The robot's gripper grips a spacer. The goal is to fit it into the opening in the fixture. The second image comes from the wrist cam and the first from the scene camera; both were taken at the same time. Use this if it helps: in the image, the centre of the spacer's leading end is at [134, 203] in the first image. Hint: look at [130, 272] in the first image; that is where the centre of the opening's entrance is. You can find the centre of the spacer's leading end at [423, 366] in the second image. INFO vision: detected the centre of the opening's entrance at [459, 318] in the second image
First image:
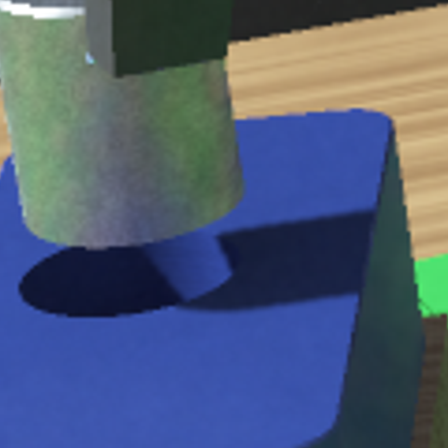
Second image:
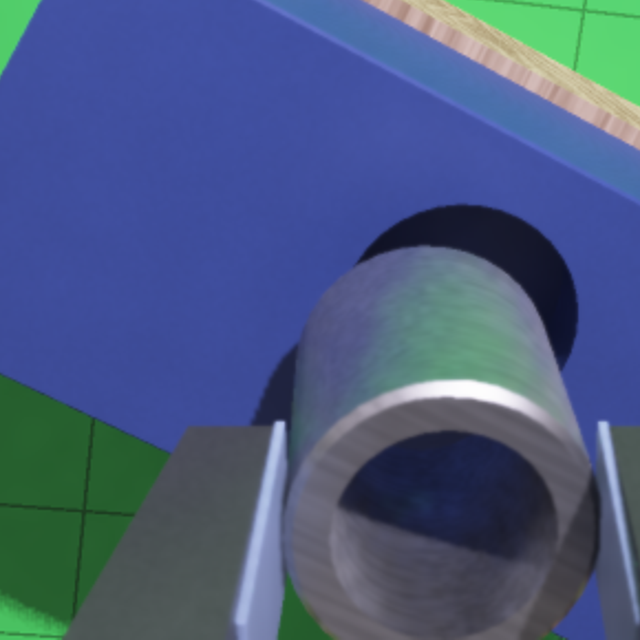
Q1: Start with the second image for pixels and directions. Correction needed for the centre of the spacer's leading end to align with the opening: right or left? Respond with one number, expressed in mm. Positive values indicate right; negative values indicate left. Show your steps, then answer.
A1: Leading end at [423, 366], opening at [459, 318]
Gap along the axis ≈ 11.2 mm
Pushed straight in, it lands at [417, 323]
Its miss has a component of 42.5 px left
Scale that way ≈ 8.37 px/mm
Offset = 42.5 / 8.37 = 5.1 mm
Answer: 5.1
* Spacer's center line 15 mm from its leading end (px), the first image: [116, 95]
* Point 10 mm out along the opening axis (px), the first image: [118, 201]
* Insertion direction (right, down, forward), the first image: [0.08, 0.91, 0.40]
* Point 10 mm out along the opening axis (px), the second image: [467, 357]
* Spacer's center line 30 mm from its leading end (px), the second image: [443, 523]
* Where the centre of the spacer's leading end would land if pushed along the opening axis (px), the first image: [148, 283]
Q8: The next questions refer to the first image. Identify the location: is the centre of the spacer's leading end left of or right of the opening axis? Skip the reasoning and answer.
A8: Right
